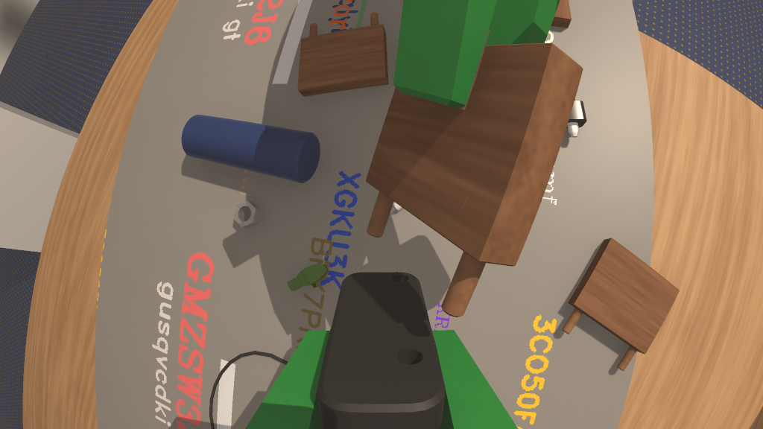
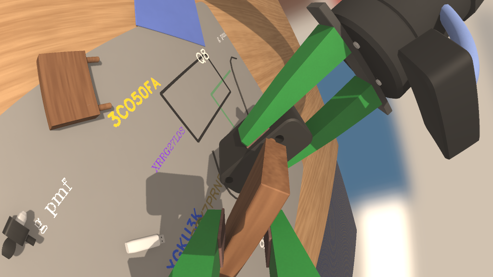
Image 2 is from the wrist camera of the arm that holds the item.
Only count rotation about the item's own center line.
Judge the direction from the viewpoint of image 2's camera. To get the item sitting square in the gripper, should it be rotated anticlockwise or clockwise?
Anticlockwise
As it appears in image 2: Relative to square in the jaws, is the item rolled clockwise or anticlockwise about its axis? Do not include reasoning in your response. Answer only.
Clockwise
